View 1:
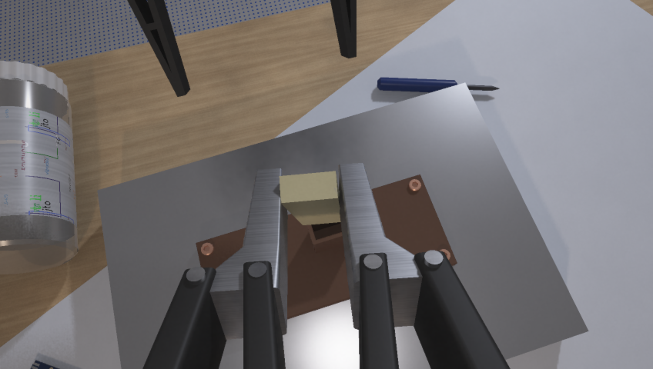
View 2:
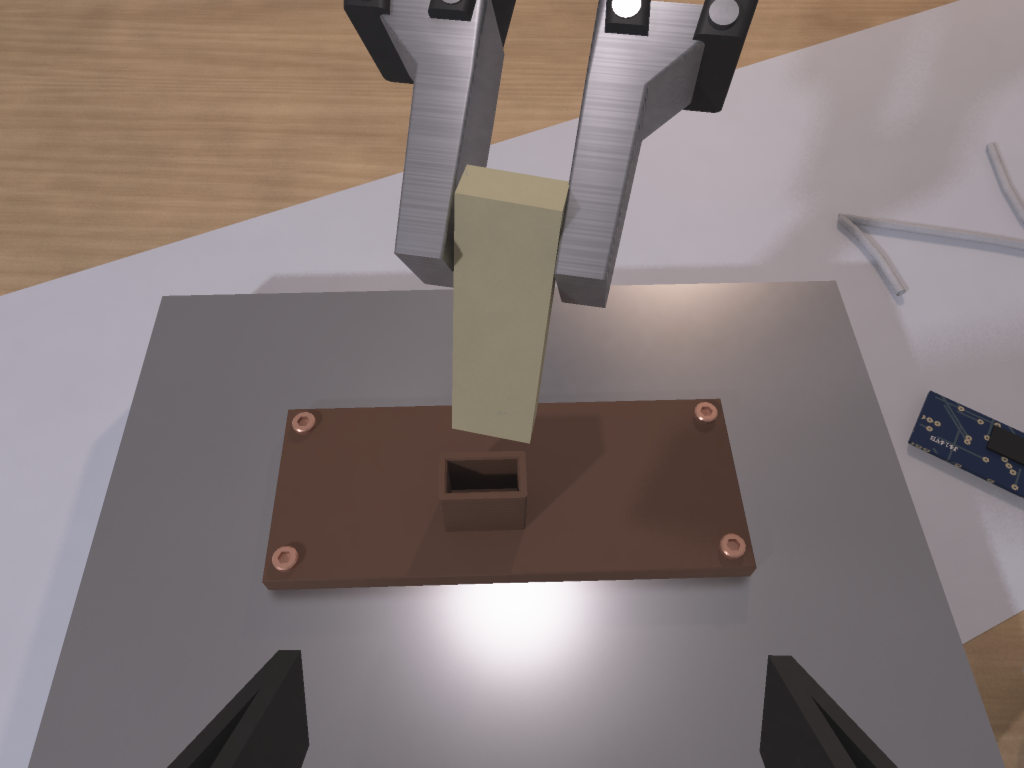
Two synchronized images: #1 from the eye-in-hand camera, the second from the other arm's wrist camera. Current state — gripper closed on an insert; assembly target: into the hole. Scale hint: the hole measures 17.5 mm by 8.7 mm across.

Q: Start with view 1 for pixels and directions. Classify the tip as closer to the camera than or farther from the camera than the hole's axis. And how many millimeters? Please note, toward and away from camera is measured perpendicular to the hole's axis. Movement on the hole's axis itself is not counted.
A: 1.1 mm closer
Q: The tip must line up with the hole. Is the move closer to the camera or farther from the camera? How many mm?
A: 1.1 mm farther
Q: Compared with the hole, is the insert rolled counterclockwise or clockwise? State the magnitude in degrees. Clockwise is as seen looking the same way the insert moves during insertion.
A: 13° clockwise
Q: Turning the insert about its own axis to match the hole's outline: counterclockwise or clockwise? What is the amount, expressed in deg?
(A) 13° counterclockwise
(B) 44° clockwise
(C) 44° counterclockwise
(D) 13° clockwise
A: A
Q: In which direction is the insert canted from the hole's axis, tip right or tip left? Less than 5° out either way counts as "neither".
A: neither
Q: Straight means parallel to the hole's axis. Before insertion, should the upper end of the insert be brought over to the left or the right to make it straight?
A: right
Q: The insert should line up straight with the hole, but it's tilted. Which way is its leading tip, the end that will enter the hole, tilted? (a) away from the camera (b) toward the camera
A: a
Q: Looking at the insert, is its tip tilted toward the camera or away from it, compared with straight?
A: away
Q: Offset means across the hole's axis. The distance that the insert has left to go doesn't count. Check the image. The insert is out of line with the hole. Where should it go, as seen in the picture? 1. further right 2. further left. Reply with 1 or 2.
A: 1
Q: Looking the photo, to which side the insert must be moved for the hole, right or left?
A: Right
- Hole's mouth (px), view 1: (330, 225)
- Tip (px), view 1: (321, 214)
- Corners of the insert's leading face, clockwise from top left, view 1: (301, 206), (341, 202), (342, 221), (302, 225)
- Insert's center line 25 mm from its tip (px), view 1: (317, 204)
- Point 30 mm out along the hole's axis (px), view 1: (328, 206)
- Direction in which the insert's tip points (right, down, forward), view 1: [0.06, 0.20, 0.98]
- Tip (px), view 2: (494, 421)
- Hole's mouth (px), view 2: (482, 474)
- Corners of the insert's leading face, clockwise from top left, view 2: (460, 399), (536, 414), (529, 443), (451, 428)
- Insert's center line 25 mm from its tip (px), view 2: (501, 340)
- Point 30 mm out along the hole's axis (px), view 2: (478, 411)
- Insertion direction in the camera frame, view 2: [0.00, 0.54, 0.84]
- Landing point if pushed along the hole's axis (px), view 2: (496, 472)
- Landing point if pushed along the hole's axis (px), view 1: (324, 228)
